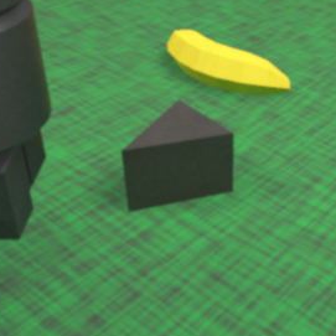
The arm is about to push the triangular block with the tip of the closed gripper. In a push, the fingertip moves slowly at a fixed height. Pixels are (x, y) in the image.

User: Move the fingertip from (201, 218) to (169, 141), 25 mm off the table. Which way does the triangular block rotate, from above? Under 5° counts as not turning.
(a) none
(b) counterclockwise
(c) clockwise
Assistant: c
